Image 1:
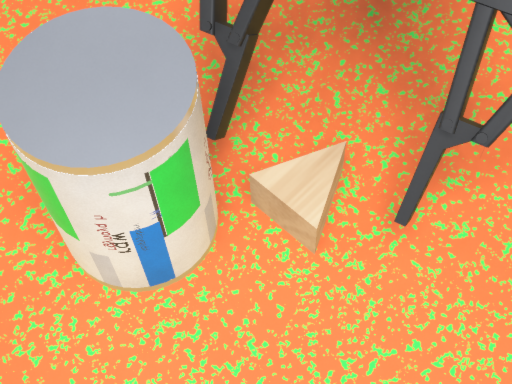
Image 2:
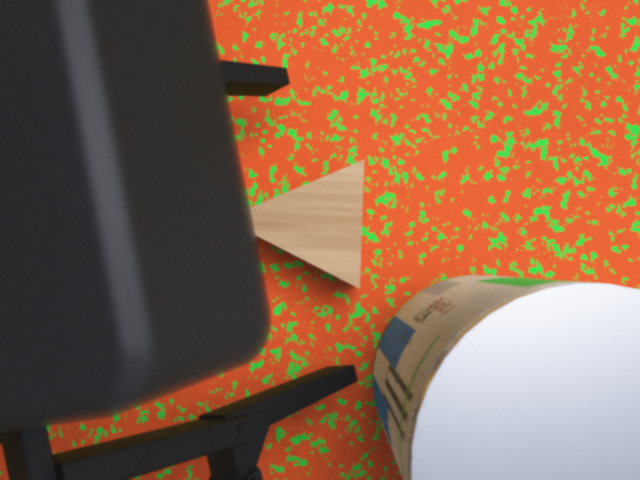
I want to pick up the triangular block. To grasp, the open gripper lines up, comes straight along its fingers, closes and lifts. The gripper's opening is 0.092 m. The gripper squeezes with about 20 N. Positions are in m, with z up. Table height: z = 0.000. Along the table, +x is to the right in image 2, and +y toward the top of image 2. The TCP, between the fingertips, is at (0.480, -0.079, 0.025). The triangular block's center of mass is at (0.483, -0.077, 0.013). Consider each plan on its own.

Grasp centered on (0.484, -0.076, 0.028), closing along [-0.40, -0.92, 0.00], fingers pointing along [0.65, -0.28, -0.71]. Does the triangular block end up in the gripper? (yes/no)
no

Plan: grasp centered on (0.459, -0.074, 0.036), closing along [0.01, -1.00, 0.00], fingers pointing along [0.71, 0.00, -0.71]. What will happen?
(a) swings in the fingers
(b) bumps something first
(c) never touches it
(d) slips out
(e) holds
c

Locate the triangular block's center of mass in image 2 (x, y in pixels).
(316, 224)

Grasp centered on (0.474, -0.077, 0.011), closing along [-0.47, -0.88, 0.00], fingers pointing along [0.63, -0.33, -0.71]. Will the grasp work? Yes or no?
Yes

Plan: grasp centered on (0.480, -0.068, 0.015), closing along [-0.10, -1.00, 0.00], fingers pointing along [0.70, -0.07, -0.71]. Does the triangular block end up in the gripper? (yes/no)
yes

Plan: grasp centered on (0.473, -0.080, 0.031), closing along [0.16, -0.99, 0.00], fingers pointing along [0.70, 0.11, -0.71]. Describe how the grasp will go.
It slips out as the fingers close.

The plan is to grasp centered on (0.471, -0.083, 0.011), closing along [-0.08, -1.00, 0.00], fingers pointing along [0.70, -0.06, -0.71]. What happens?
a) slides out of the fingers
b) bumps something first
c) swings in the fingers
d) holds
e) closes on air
d

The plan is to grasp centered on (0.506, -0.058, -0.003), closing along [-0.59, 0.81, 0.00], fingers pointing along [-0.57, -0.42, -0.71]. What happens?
A finger hits the can on the way in.

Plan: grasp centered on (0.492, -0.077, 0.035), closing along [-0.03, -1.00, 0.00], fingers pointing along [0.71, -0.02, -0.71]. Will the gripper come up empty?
Yes.

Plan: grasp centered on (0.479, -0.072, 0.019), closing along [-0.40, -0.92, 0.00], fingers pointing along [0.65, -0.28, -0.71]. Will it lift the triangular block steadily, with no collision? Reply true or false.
true

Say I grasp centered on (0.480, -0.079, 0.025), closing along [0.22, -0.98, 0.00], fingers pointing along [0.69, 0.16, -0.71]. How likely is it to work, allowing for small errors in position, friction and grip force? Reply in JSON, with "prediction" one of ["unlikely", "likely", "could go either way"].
{"prediction": "unlikely"}

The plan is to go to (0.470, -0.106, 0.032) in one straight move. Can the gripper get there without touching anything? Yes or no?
Yes
